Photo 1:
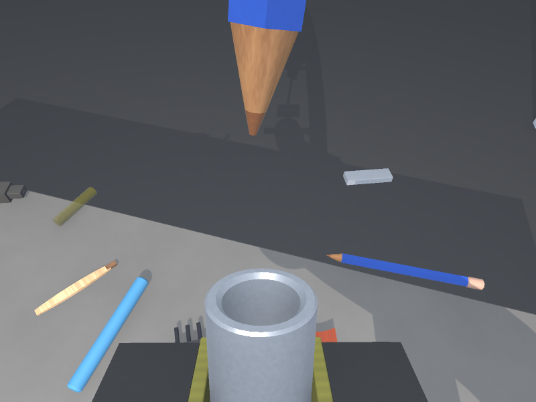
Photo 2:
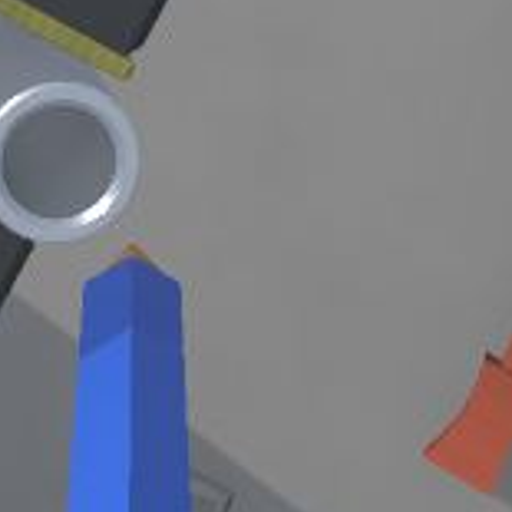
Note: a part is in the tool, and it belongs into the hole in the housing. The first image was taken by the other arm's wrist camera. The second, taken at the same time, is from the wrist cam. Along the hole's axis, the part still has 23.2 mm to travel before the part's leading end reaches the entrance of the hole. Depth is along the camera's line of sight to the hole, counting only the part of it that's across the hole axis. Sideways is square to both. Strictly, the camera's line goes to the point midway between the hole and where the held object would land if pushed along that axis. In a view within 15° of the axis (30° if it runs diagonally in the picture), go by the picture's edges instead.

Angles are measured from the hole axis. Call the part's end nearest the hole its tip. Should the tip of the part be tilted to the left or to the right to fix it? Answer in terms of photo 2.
The tip should be tilted to the left.

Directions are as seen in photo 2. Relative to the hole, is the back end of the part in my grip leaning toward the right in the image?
No

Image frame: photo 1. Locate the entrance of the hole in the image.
(261,295)

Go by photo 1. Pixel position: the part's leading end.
(252,134)

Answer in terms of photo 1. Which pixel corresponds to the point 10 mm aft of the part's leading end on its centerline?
(261,51)

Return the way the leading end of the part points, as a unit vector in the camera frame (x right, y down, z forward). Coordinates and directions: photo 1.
[-0.13, 0.86, 0.50]

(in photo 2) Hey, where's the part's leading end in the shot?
(132,249)

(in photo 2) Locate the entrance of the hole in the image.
(60,166)

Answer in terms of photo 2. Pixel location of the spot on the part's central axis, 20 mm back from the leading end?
(131,345)

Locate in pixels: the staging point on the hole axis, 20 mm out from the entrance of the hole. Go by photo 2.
(101,239)

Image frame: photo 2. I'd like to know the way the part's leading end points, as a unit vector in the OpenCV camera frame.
[0.00, -0.54, 0.84]

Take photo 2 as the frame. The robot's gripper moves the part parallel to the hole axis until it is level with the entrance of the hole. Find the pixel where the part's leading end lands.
(82,163)

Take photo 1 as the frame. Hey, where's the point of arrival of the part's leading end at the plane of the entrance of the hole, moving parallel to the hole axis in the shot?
(253,288)

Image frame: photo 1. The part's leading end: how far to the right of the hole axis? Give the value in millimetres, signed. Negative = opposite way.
-1.1

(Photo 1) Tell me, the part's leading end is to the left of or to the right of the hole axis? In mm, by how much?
1.1 mm left
